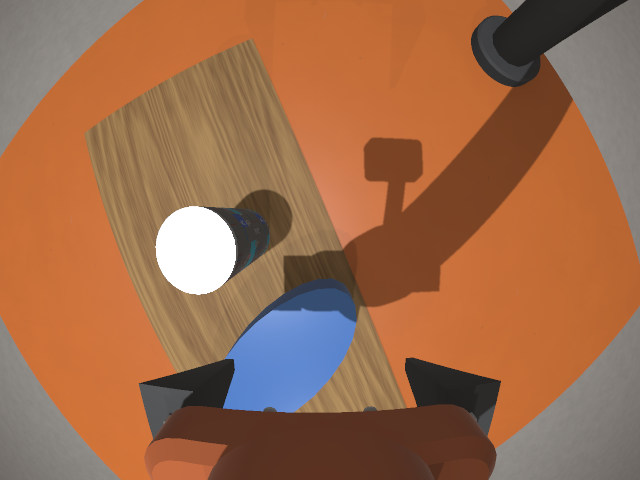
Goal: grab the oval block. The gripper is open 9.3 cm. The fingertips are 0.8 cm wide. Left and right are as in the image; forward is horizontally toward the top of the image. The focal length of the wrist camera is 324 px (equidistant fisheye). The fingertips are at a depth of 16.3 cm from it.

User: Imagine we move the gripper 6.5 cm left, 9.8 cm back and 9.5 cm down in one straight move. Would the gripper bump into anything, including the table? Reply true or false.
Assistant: false

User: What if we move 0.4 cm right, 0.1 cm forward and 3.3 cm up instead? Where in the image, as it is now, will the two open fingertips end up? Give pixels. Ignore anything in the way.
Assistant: (225, 393) and (431, 390)

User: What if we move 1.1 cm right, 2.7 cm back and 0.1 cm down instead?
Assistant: (258, 405) and (419, 401)

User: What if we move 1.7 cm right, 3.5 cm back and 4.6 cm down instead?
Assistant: (278, 381) and (408, 377)

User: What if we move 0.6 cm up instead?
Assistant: (231, 369) and (407, 368)

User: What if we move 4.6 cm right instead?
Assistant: (318, 367) and (479, 356)

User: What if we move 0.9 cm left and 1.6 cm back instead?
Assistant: (222, 387) and (387, 388)

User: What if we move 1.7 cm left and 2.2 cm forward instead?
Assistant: (201, 326) and (377, 328)

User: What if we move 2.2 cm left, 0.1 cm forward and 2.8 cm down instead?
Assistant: (211, 342) and (359, 344)
